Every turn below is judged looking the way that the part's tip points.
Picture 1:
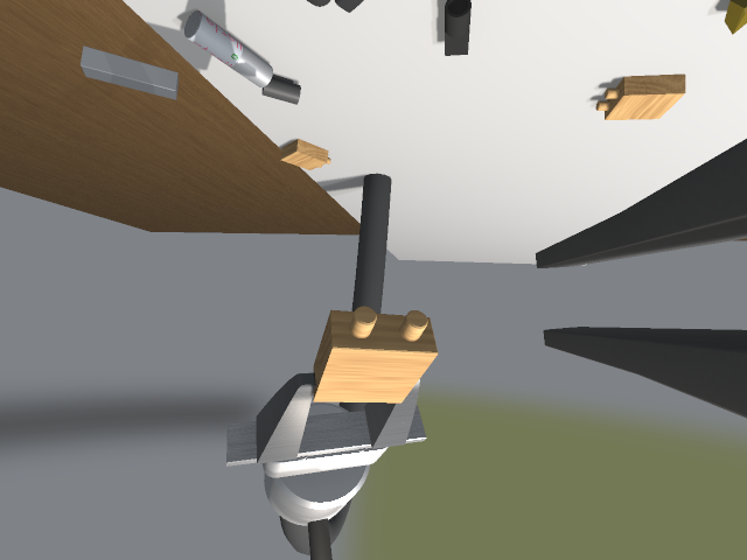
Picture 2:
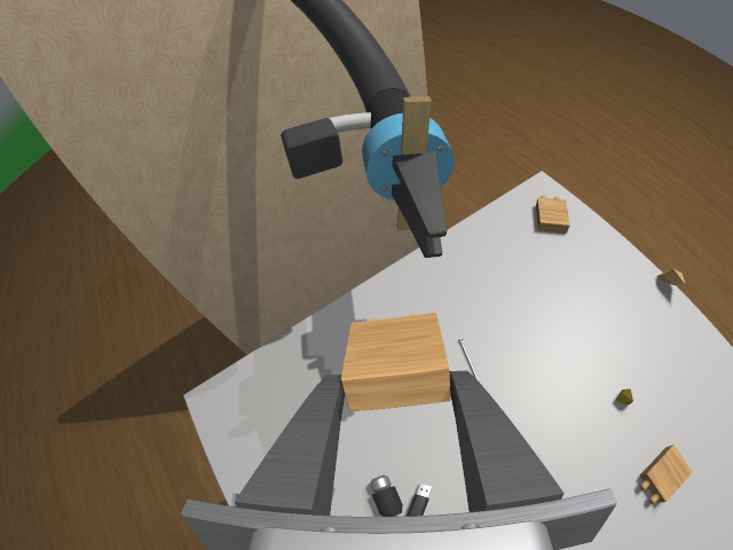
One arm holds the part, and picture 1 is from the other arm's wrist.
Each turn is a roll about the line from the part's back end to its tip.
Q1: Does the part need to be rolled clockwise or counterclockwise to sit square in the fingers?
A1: Clockwise
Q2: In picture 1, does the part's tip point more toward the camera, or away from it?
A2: Toward
